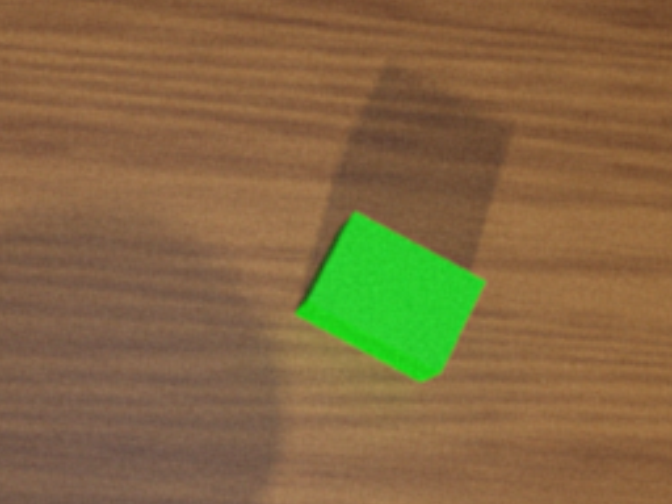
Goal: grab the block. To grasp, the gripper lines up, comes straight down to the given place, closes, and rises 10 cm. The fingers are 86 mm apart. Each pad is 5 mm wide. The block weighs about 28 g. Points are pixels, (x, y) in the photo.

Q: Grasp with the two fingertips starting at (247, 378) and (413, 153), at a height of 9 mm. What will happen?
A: It's held firmly, and lifts cleanly.
